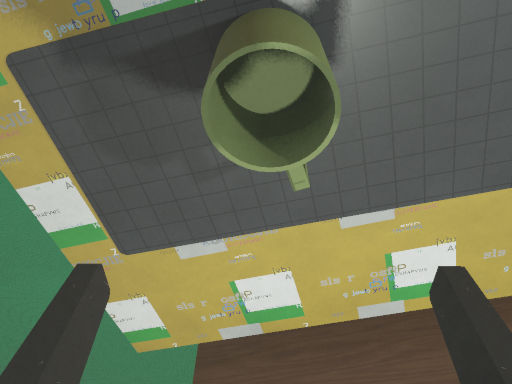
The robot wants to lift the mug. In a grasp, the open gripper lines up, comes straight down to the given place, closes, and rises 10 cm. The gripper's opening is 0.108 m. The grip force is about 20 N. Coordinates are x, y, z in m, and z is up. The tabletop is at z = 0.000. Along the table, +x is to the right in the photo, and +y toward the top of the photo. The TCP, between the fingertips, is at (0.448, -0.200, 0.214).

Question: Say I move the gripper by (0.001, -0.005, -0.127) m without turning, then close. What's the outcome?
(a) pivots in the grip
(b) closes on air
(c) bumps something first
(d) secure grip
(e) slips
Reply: b

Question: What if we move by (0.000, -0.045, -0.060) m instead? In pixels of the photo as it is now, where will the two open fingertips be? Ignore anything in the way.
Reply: (162, 249) and (372, 251)
